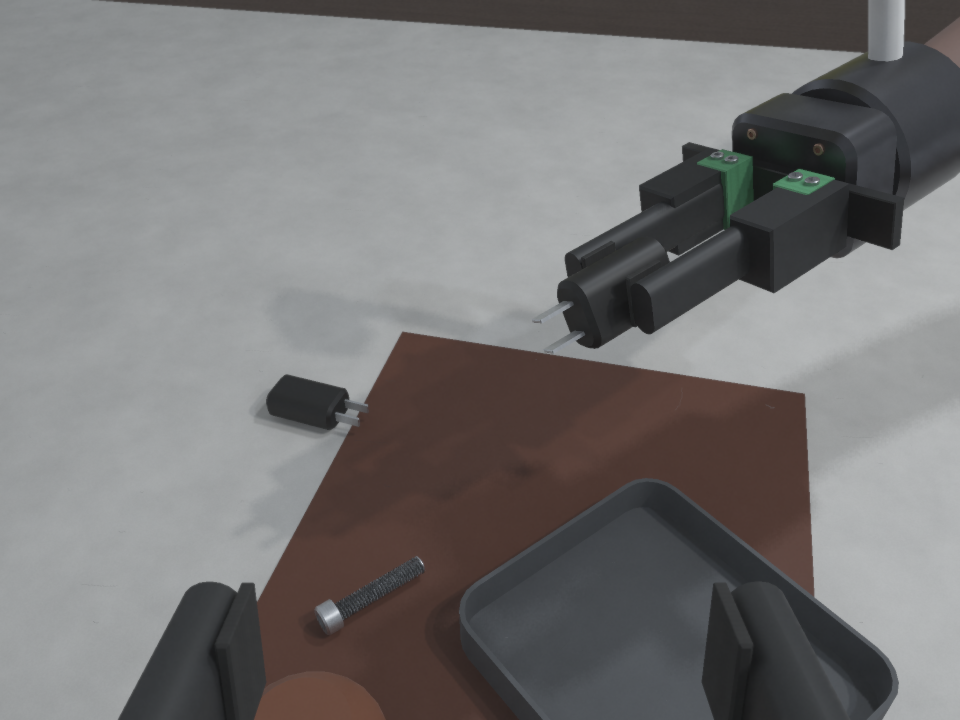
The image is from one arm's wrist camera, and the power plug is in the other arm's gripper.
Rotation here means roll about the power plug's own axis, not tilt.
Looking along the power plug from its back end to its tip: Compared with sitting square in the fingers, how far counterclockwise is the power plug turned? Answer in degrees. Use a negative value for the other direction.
-20

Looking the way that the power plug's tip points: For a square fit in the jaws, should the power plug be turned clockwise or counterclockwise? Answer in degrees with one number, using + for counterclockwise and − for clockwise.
+20

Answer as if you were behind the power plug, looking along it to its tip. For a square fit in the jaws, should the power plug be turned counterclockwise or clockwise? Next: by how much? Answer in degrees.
20° counterclockwise

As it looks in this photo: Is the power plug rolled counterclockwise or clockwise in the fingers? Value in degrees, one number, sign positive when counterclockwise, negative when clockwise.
+20
